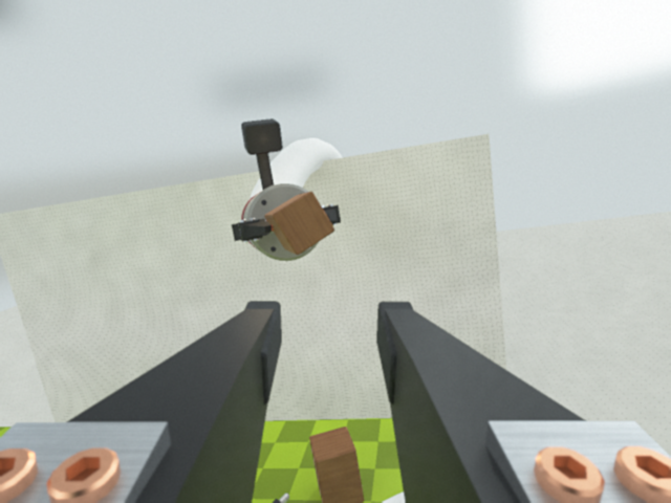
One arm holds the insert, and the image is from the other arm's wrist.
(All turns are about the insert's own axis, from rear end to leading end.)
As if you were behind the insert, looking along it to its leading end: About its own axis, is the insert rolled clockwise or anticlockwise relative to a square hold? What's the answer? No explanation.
Clockwise
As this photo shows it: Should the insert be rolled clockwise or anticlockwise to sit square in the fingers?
Clockwise
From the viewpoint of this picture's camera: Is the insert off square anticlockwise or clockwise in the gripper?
Anticlockwise
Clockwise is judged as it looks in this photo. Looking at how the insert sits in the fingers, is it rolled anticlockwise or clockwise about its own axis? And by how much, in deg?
21 degrees anticlockwise
